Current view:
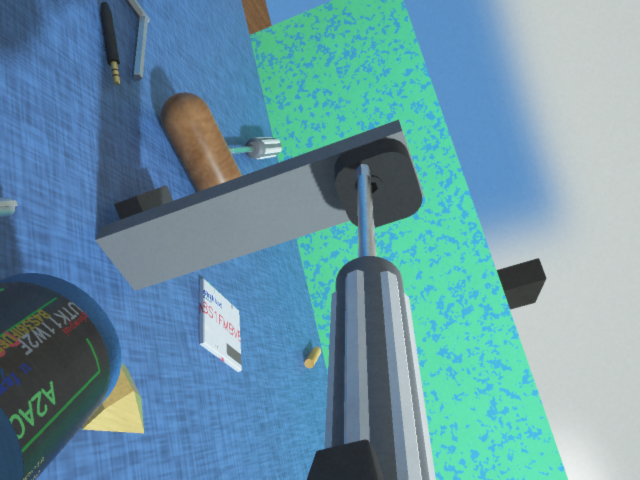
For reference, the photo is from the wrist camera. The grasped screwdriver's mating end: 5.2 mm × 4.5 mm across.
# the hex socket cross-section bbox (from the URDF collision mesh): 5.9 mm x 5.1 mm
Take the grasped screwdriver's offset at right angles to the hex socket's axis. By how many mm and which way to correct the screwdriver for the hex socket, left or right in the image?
1.9 mm right

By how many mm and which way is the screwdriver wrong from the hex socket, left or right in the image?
1.9 mm left

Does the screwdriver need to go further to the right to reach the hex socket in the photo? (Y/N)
Y

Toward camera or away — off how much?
9.5 mm toward the camera.

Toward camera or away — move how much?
9.5 mm away from the camera.

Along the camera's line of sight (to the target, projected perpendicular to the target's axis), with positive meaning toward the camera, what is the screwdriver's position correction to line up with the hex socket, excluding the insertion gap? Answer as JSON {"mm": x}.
{"mm": -9.5}

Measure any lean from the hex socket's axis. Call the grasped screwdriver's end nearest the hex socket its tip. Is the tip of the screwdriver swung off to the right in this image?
Yes.

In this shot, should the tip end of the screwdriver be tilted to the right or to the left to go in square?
It should be tilted to the left.

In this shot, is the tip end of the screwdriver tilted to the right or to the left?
It's tilted to the right.

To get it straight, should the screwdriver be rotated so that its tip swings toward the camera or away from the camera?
Toward the camera
